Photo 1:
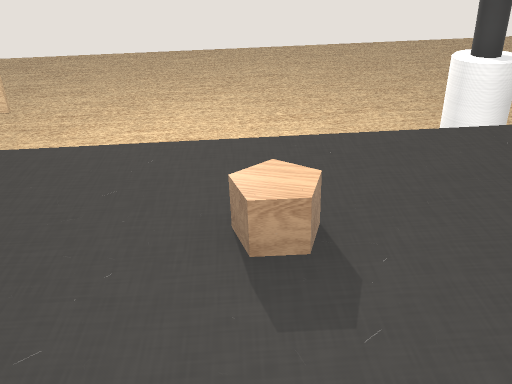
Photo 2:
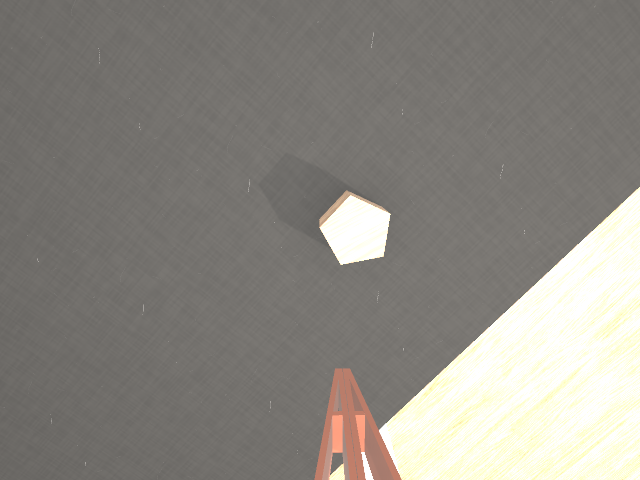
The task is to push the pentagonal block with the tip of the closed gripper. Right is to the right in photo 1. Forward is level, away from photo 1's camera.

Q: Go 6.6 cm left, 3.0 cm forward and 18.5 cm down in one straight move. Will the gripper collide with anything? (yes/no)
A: no
